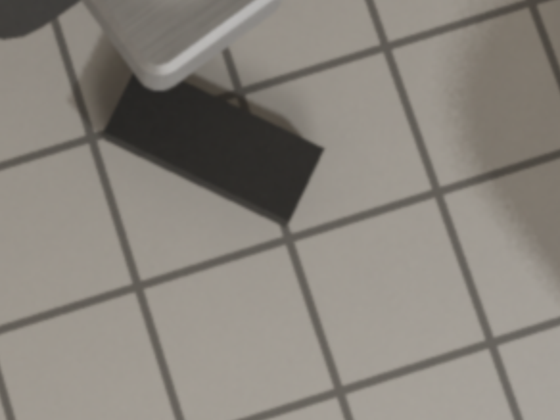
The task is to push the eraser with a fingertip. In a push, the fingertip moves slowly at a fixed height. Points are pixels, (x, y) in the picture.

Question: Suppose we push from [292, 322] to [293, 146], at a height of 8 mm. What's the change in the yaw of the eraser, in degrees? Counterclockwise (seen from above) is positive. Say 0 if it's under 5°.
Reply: 32
